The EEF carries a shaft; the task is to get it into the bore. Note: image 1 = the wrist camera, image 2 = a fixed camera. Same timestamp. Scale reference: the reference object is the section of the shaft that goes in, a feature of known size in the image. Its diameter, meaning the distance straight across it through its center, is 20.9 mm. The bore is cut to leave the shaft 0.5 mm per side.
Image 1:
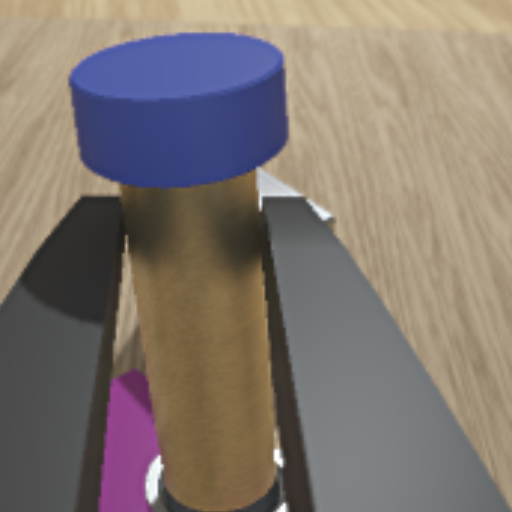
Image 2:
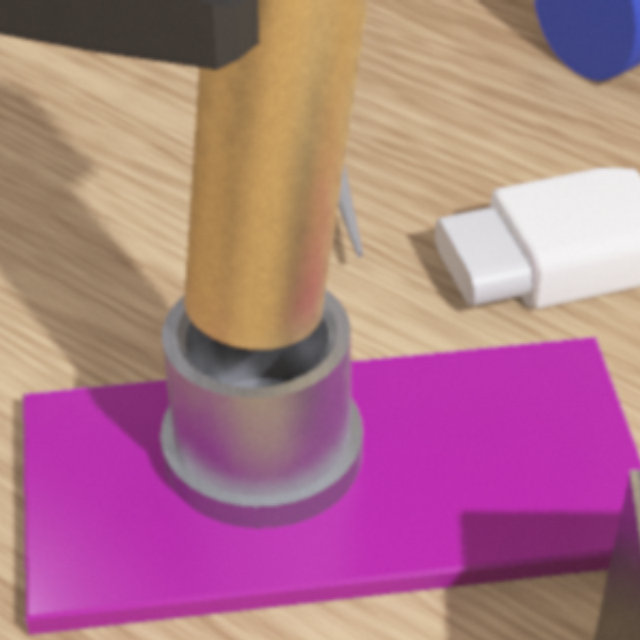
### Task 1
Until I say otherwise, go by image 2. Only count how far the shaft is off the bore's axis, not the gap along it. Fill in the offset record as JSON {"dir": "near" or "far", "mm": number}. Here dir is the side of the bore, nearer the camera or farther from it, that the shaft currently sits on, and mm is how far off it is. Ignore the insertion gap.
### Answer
{"dir": "far", "mm": 1.0}
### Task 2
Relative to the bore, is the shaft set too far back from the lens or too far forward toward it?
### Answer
Too far back from the lens, 1.0 mm.
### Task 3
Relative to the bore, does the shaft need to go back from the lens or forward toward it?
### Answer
Forward toward the lens, 1.0 mm.
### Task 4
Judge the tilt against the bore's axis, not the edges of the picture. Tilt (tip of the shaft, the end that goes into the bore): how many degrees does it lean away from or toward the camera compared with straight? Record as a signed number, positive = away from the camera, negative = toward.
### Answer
-2°
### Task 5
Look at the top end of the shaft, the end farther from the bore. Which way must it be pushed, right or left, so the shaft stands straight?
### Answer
Left
